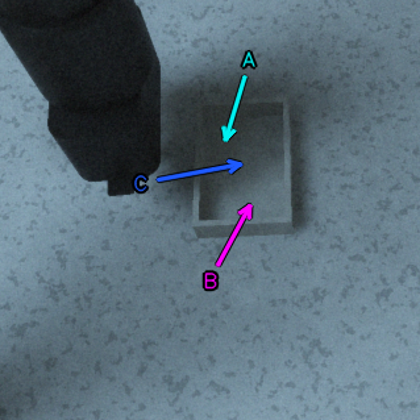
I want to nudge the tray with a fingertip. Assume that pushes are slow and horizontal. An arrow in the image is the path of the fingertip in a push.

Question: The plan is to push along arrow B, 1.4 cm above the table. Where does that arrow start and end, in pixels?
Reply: From (218, 264) to (249, 206)

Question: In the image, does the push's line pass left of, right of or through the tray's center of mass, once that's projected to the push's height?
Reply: Right of it

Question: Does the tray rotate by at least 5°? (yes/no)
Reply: yes
